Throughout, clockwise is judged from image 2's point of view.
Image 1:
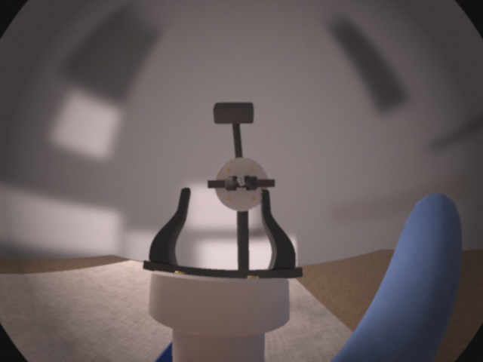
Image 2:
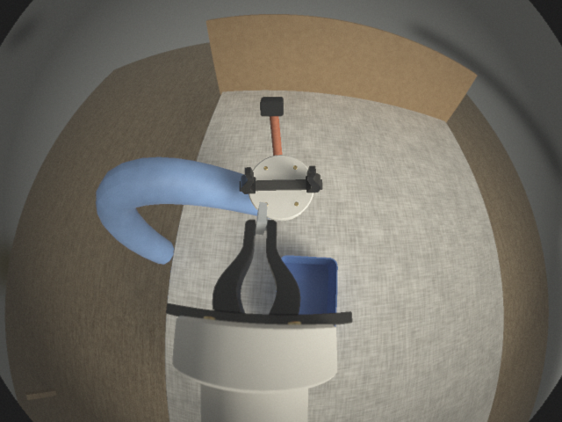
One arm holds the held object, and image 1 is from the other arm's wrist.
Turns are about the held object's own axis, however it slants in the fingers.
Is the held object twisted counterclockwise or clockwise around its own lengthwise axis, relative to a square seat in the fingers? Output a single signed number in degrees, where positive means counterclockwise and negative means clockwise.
-12.0
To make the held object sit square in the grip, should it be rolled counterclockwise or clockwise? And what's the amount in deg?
12.0° counterclockwise
